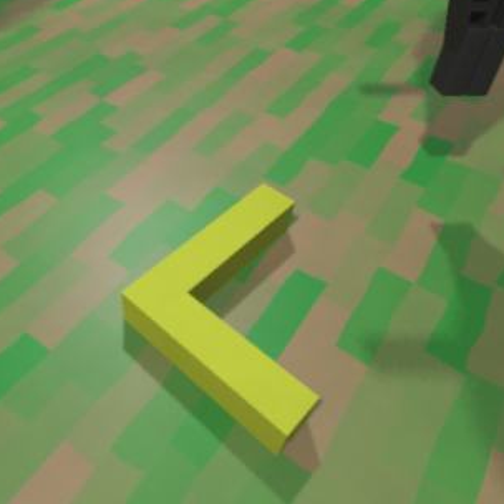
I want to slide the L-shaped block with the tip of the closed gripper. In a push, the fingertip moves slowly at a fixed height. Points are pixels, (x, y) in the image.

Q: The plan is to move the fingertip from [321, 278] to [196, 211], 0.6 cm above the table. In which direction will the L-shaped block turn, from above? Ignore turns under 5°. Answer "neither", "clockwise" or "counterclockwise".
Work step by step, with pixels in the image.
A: In the image, it goes mostly left.
The center of mass is at [218, 297].
The push's line passes above the center of mass.
Pushing left, above the center of mass, turns it counterclockwise.
Answer: counterclockwise
